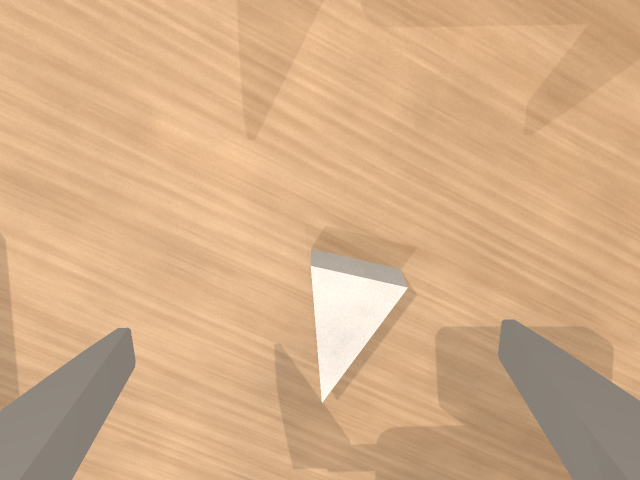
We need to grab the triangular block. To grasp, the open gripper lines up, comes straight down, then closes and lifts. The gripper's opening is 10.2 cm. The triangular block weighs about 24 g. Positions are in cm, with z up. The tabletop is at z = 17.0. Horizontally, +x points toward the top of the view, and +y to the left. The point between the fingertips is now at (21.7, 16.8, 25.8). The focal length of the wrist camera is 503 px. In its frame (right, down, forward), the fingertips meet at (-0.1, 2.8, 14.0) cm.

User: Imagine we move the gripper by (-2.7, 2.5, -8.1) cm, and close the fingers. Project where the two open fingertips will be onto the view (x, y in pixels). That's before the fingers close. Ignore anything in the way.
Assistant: (146, 301) and (374, 296)

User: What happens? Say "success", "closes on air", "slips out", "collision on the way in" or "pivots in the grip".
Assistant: collision on the way in

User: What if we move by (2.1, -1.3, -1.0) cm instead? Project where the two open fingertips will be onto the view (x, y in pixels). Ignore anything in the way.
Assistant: (181, 261) and (542, 253)

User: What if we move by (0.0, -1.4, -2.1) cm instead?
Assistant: (199, 310) and (519, 303)

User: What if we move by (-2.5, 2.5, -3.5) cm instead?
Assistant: (105, 353) and (389, 347)

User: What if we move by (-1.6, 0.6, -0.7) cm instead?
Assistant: (127, 378) and (465, 371)
